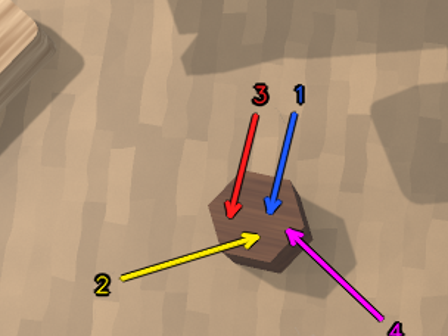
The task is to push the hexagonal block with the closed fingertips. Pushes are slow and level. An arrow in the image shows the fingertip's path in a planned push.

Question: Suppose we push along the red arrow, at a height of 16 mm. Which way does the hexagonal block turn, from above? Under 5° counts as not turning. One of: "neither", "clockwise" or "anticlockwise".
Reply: anticlockwise

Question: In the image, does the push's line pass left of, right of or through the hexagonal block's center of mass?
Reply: Left of it

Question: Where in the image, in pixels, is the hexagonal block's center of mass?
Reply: [262, 223]

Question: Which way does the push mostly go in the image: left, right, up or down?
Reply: down

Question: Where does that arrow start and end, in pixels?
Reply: From [255, 115] to [230, 215]
